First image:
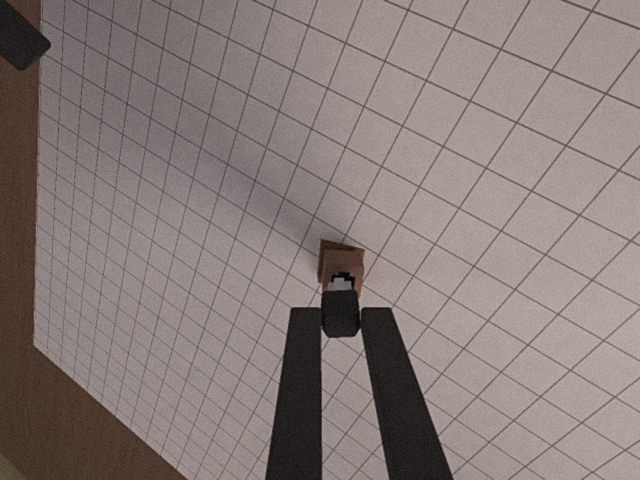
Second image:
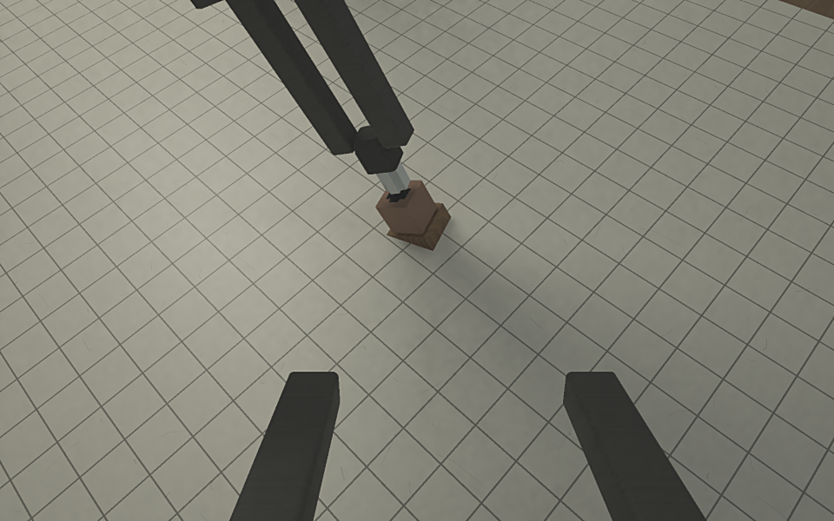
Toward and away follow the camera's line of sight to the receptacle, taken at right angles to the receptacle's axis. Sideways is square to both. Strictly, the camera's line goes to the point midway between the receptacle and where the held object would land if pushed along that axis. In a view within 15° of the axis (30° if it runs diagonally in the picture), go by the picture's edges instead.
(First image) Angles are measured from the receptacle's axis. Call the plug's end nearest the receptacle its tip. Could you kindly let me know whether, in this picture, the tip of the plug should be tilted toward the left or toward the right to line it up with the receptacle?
The tip should be tilted toward the left.
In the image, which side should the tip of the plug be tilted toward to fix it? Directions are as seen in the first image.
Left
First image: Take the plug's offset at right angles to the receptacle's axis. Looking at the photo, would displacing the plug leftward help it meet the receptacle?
No
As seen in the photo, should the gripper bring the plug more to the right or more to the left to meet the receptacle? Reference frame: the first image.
It should bring it more to the right.
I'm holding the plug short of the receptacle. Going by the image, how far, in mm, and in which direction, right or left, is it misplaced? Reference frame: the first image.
2.0 mm, left
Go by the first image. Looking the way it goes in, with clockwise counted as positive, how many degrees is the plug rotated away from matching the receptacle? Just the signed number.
-10
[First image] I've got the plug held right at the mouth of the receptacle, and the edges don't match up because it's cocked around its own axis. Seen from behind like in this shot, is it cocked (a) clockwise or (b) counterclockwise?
b
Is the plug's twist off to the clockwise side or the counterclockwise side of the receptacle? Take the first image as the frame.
counterclockwise
